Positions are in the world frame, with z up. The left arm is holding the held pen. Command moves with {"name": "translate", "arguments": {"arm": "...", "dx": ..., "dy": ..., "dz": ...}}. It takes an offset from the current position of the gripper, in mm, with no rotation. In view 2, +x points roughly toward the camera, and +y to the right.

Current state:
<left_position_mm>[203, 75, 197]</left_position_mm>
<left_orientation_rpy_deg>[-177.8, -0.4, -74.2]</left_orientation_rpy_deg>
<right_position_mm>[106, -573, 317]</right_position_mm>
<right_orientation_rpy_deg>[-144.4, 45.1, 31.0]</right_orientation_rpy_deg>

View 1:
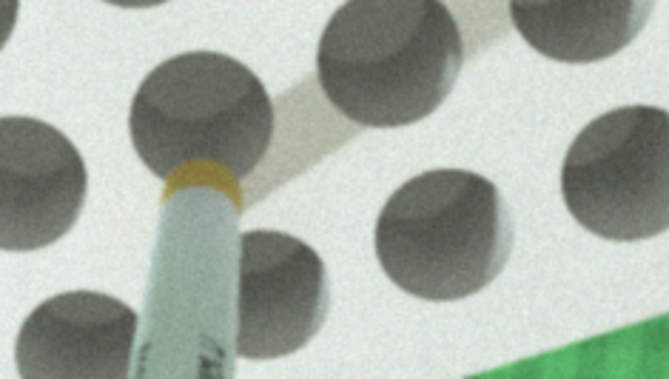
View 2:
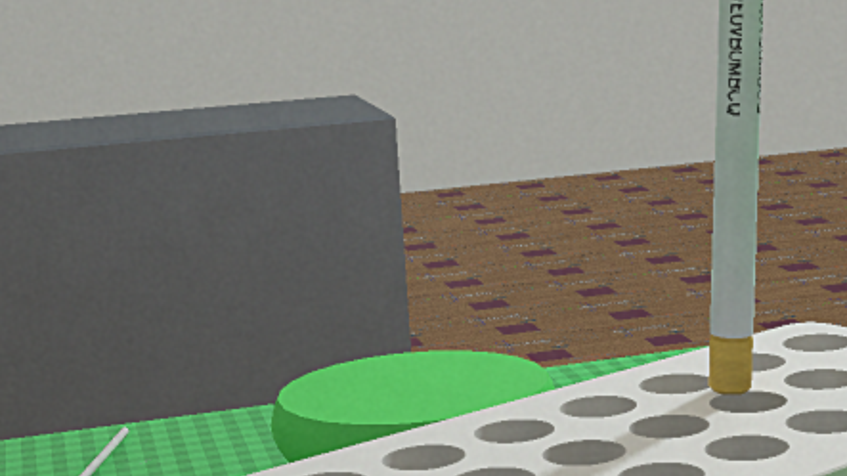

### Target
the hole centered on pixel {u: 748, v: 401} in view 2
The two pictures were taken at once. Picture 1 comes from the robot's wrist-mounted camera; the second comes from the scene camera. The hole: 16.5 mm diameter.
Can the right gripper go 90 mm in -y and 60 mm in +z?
{"name": "translate", "arguments": {"arm": "right", "dx": 0, "dy": -90, "dz": 60}}
